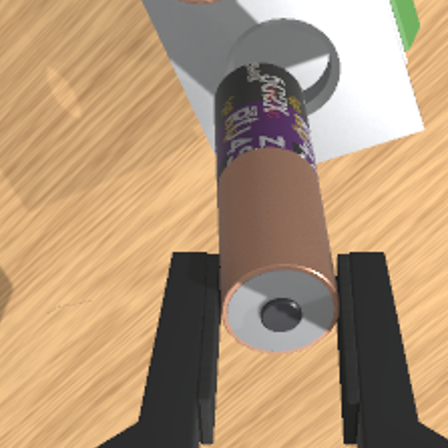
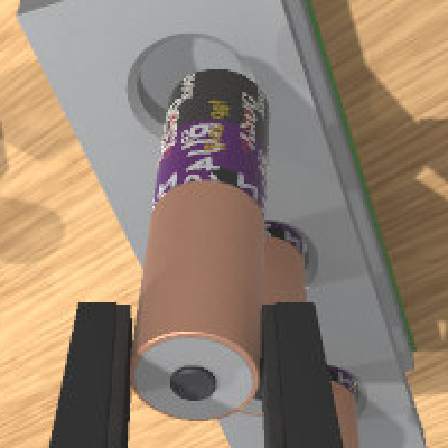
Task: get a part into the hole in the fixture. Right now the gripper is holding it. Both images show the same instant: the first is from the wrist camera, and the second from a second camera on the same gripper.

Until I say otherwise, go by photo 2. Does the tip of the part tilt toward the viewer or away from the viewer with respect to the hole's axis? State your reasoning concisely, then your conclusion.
Tip at [218, 112]
50 mm back along its center line: [200, 305]
If it were straight, that would be at [212, 299]
The difference has a component of 7.2 px away from the viewer
At about 5.06 px/mm, that's 7.2 / 5.06 = 1.4 mm
Its back end leans asin(1.4 / 50) = 2° that way, so its tip points toward the viewer
So: Toward
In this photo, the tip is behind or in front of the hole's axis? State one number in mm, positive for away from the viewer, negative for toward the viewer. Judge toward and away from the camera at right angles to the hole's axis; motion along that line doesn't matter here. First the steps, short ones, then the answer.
Photo 2: tip at [218, 112], hole at [191, 92]
Photo 1: tip at [259, 103], hole at [282, 71]
Let g be the gap along the axis, d the offset away from photo 2's camera, and s the offset to the right in photo 2
s ≈ 5.0 mm
In photo 2 it looks 3.3 mm out along the axis: 0.52 g + 0.85 d - 0.02 s = 3.3
In photo 1 it looks 5.8 mm out along the axis: 0.49 g - 0.87 d - 0.09 s = 5.8
Solving: g = 9.5 mm, d = -1.8 mm
So: -1.8
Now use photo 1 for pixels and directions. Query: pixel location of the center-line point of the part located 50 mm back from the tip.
[274, 253]
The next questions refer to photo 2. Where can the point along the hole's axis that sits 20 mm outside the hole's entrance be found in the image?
[187, 154]
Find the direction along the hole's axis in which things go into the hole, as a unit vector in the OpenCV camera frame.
[0.03, -0.70, 0.71]
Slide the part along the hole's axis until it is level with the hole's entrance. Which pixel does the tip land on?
[219, 84]
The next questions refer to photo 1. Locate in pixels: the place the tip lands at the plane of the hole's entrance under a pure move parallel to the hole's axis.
[258, 79]
